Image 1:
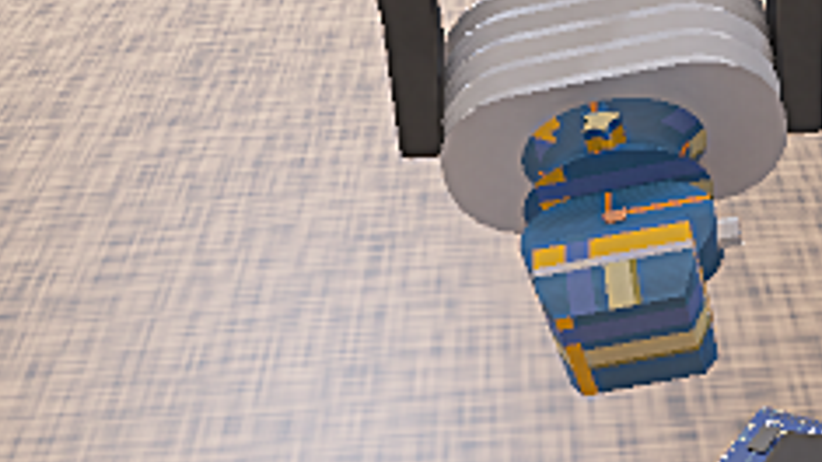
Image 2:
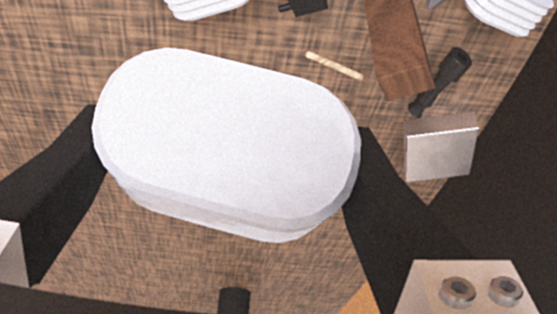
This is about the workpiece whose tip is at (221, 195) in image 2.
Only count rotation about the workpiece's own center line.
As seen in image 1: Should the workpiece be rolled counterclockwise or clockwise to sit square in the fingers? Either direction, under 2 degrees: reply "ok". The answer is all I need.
Clockwise
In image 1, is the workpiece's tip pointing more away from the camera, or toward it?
Toward
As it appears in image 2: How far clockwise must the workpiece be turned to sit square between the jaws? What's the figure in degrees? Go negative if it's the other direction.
-10
